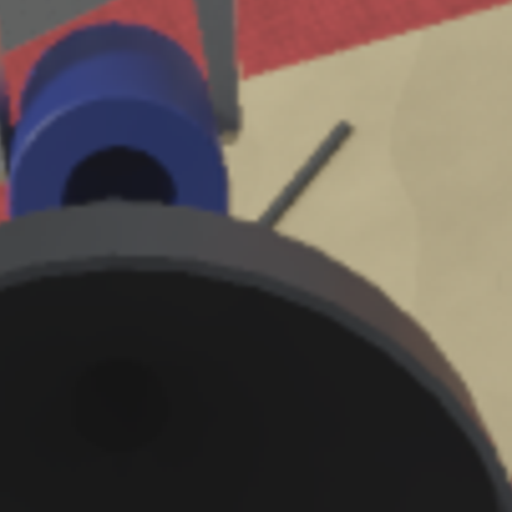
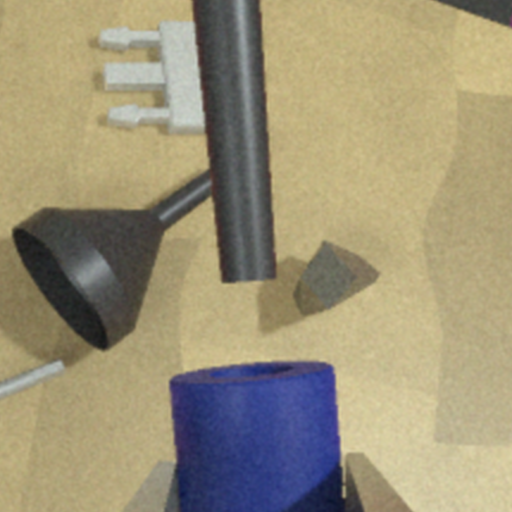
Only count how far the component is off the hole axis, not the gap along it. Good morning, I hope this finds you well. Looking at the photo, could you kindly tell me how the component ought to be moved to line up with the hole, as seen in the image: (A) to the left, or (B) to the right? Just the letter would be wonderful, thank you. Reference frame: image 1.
B

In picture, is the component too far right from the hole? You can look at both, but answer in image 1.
No
